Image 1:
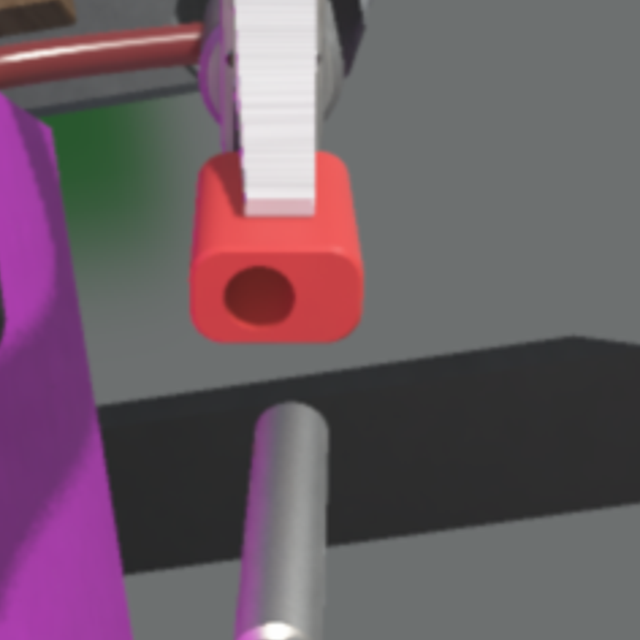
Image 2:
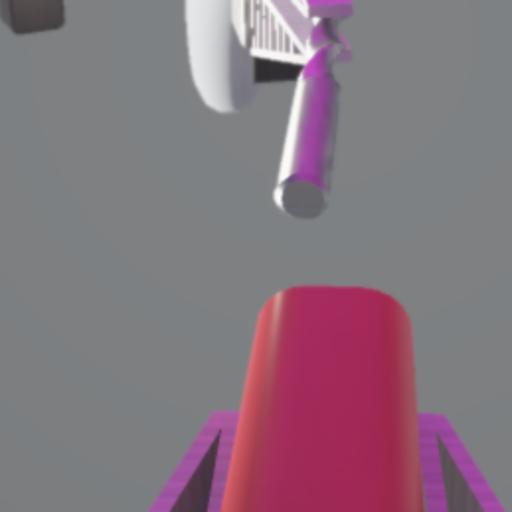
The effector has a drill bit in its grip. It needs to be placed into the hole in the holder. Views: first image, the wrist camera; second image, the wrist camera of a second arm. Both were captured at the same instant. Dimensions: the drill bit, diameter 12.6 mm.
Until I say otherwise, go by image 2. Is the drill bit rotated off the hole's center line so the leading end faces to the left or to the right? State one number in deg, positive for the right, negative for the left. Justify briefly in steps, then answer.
Leading end at [302, 199]
50 mm back along its center line: [316, 106]
If it were straight, that would be at [315, 116]
The difference has a component of 0.8 px to the right
At about 3.57 px/mm, that's 0.8 / 3.57 = 0.2 mm
Its tail end leans asin(0.2 / 50) = 0° that way
Answer: 0

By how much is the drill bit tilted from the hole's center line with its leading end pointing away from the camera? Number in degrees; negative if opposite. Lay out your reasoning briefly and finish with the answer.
Leading end at [302, 199]
50 mm back along its center line: [316, 106]
If it were straight, that would be at [315, 116]
The difference has a component of 10.6 px nearer to the camera
At about 3.31 px/mm, that's 10.6 / 3.31 = 3.2 mm
Its tail end leans asin(3.2 / 50) = 4° that way, so its leading end points further from the camera
Answer: 4

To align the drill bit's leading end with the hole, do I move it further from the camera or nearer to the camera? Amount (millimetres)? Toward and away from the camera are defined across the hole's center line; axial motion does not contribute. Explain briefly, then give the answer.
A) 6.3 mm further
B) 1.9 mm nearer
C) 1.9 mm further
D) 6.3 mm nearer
Image 2: leading end at [302, 199], hole at [335, 366]
Image 1: leading end at [291, 429], hole at [259, 298]
Let g be the gap along the axis, d the offset away from image 2's camera, and s the offset to the right in image 2
s ≈ -9.7 mm
In image 2 it looks 35.8 mm out along the axis: 0.6 g - 0.8 d - 0.04 s = 35.8
In image 1 it looks 5.5 mm across the axis (right is positive): 1.0 d + 0.08 s = 5.5
Solving: g = 67.4 mm, d = 6.3 mm
Answer: D
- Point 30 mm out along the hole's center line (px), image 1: [259, 368]
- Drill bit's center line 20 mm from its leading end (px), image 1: [287, 498]
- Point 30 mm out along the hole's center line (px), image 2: [341, 267]
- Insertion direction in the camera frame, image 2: [-0.05, 0.30, -0.95]
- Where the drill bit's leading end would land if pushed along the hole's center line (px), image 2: [272, 391]
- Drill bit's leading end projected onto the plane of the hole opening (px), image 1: [283, 256]
